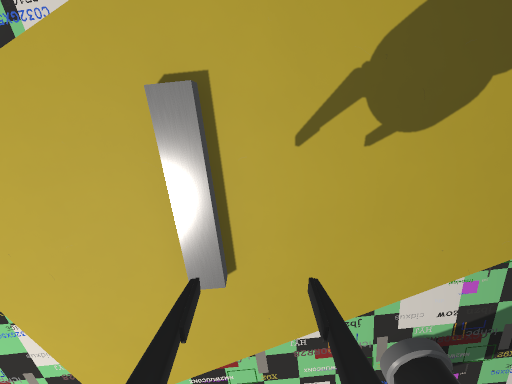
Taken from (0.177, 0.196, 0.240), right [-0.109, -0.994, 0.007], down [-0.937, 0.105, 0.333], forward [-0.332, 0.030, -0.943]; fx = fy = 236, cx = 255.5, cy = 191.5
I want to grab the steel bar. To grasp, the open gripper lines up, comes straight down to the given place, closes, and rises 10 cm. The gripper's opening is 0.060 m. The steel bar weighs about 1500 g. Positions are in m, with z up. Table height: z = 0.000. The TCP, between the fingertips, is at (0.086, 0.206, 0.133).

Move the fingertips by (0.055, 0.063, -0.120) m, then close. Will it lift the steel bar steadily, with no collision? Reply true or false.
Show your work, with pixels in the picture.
Open fingertips: (151, 157) and (214, 157)
Their height above the table: 0.013 m
Way in: clear.
The fingers overlap it by 0.008 m from their tips.
Width at the pads: 0.041 m
Once gripped, the pads press on it about 5° from head-on.
Weight: about 1500 g
Center of mass: (193, 197), 0.043 m horizontally from the middle of where it's gripped
That's more twist than the pads can resist.
Answer: false

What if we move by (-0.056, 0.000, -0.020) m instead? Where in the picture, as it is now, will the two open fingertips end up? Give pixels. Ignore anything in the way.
(221, 328) and (304, 327)

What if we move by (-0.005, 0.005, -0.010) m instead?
(196, 280) and (296, 279)

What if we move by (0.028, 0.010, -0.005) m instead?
(173, 238) and (285, 237)

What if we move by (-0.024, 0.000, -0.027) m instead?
(215, 284) and (300, 284)

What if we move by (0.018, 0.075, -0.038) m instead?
(100, 235) and (187, 235)

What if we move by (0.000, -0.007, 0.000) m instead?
(213, 283) and (321, 282)
